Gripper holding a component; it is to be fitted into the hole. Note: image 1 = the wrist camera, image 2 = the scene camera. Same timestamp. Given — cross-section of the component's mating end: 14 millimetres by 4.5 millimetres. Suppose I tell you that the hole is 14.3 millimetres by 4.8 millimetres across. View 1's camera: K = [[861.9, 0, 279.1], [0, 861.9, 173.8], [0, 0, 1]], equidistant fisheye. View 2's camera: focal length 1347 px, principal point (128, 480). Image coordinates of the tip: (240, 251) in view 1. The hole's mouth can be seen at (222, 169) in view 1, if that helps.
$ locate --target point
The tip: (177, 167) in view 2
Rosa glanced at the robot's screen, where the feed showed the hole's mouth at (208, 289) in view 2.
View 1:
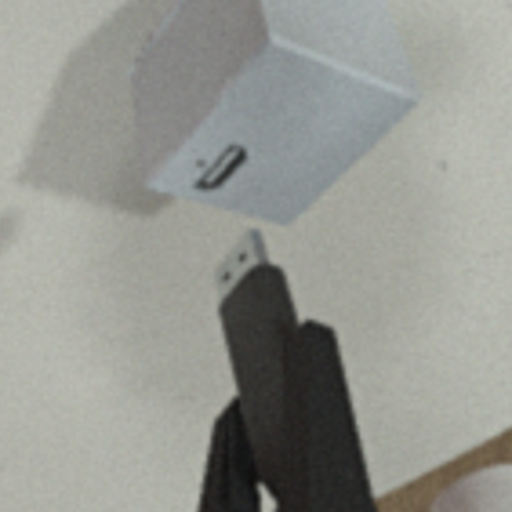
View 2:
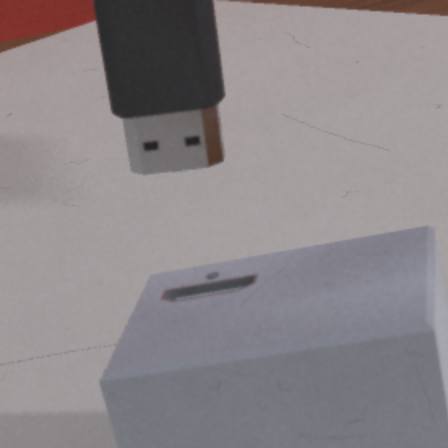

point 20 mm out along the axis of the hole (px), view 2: (178, 166)
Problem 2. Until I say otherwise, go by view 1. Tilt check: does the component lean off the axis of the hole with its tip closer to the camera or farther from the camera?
farther
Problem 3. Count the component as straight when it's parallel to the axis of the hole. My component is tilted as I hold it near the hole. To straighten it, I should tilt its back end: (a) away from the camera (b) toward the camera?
a
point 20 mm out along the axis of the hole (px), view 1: (236, 250)
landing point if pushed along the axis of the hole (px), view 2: (208, 291)
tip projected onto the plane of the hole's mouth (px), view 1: (226, 170)
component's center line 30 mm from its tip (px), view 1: (275, 386)
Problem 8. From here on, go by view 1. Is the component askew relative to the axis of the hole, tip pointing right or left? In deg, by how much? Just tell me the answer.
left, 3.7°
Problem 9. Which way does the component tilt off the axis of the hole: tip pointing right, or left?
left
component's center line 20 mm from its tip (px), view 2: (157, 29)
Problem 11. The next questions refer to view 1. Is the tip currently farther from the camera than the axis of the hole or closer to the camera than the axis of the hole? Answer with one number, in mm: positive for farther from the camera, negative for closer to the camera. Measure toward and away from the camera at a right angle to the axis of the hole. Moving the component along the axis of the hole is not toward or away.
0.5
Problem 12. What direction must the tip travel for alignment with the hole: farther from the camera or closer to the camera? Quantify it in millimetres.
closer, 0.5 mm
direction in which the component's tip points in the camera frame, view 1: [-0.23, -0.72, 0.66]
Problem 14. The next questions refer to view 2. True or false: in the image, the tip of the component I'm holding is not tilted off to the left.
False
